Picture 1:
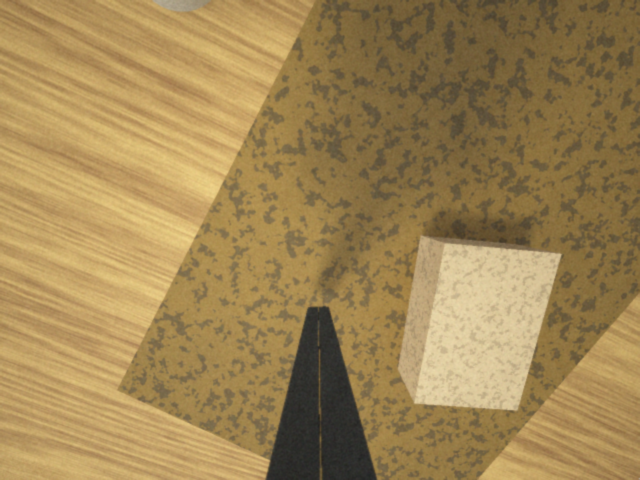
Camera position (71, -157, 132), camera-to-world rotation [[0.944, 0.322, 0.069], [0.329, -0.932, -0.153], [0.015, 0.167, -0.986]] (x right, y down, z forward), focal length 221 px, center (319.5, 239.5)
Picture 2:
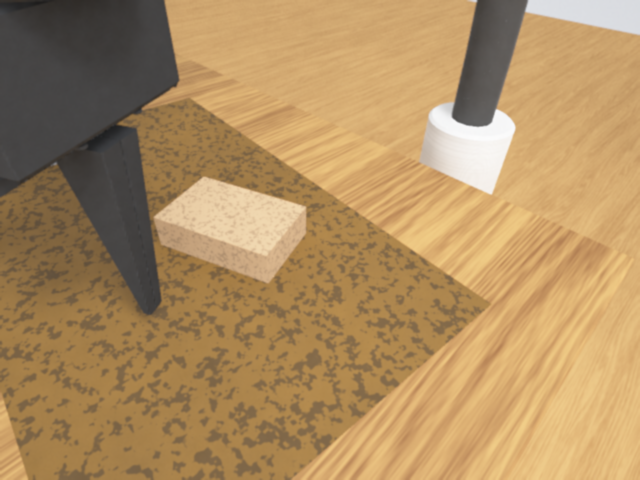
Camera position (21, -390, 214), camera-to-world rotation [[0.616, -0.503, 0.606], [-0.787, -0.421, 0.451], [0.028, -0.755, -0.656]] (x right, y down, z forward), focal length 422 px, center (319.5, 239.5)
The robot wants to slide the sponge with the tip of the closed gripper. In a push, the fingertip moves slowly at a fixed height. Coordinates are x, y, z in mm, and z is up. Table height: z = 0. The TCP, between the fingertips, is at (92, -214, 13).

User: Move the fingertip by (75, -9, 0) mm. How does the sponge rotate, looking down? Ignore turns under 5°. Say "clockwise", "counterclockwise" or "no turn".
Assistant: counterclockwise
